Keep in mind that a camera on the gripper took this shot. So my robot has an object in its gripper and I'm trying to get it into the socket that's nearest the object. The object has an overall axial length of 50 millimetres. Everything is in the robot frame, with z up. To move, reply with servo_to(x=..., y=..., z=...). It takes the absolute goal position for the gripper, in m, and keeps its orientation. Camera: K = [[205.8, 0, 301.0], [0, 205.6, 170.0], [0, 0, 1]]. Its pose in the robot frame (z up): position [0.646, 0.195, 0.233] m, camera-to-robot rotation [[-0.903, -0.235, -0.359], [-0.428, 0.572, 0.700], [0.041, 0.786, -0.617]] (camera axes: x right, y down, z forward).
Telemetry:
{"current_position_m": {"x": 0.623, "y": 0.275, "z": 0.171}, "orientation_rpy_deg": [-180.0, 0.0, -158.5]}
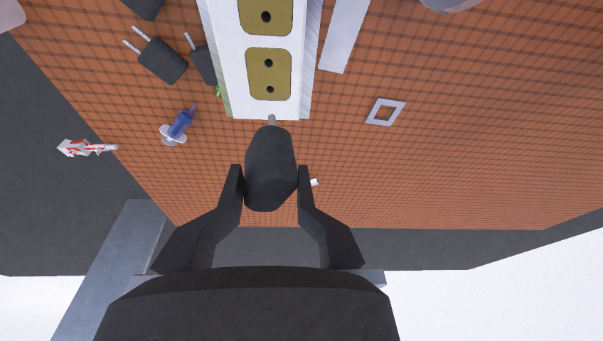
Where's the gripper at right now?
{"x": 0.623, "y": 0.275, "z": 0.171}
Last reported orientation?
[-180.0, 0.0, -158.5]
